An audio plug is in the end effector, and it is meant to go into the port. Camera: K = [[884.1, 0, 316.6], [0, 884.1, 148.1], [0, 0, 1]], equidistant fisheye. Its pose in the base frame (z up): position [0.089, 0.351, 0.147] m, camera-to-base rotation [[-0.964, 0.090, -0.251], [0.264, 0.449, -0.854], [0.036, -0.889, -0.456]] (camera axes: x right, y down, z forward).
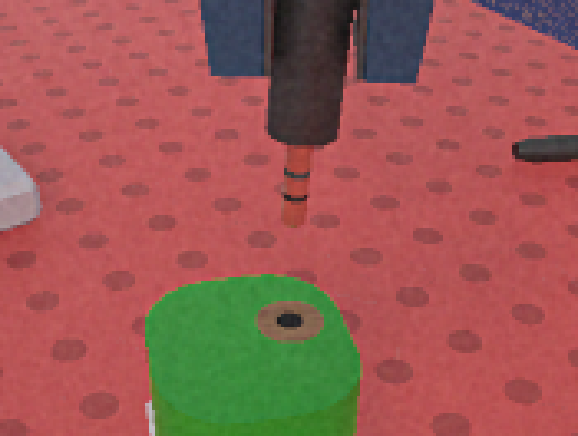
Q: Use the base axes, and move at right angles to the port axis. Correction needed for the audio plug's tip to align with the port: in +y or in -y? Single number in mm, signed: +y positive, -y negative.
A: 3.0
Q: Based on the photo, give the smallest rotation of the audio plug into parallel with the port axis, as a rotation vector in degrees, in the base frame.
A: [0, 4, 0]
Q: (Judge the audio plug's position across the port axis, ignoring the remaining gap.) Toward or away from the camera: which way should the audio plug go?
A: Toward the camera
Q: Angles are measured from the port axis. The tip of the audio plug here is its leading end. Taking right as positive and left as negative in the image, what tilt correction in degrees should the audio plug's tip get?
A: 3.8°
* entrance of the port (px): [289, 320]
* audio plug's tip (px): [292, 222]
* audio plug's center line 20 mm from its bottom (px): [306, 88]
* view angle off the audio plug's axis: 58.5°
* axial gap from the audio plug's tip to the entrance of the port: 14.6 mm
